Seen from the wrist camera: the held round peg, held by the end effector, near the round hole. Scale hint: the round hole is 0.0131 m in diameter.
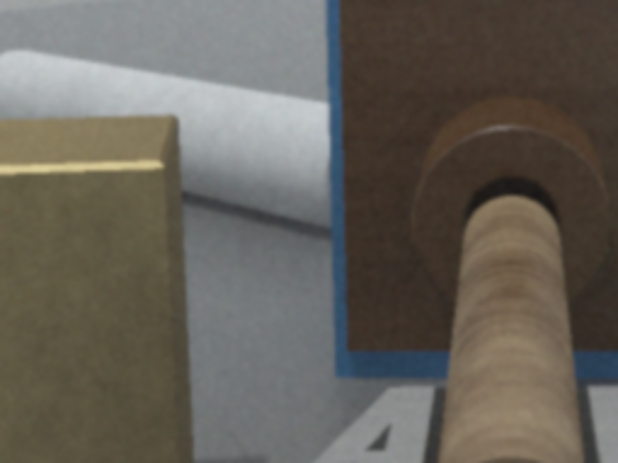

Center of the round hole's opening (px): (511, 224)
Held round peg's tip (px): (511, 242)
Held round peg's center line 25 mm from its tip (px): (511, 301)
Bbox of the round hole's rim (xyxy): [465, 179, 558, 269]
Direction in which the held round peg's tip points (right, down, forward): [0.00, -0.20, 0.98]
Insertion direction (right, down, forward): [0.00, -0.20, 0.98]
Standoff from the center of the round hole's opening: 9.3 mm
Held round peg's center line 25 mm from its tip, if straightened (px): (511, 301)
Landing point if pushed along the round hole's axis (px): (511, 224)
